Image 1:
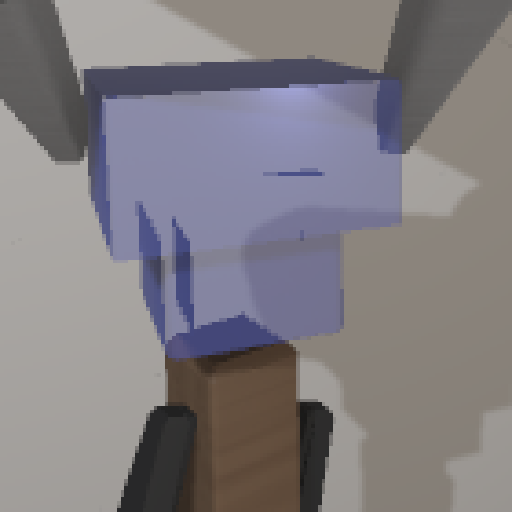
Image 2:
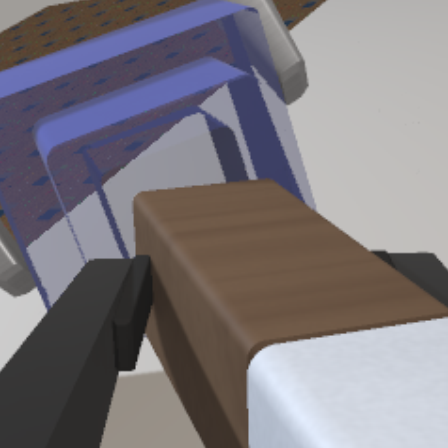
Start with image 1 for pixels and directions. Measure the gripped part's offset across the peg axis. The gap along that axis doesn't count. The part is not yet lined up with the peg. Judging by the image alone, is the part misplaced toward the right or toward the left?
Toward the right
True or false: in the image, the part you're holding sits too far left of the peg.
False
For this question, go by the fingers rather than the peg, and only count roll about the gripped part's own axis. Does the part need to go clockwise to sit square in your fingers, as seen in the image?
Yes
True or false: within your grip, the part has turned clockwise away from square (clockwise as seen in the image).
False
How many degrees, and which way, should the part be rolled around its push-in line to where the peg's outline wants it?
16° counterclockwise.
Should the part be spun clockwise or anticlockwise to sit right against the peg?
anticlockwise
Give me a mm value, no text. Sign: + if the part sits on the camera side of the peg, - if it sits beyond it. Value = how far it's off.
2.9
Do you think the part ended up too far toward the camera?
Yes
